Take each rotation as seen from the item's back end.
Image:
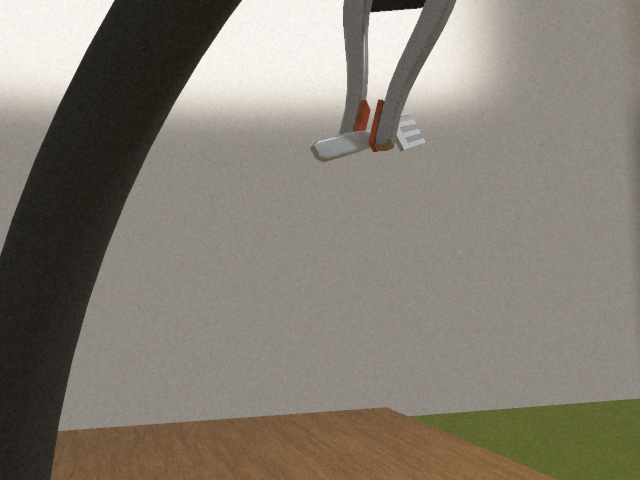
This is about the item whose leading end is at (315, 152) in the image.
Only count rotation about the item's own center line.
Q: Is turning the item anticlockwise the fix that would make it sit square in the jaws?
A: Yes

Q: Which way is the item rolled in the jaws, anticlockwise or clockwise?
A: Clockwise
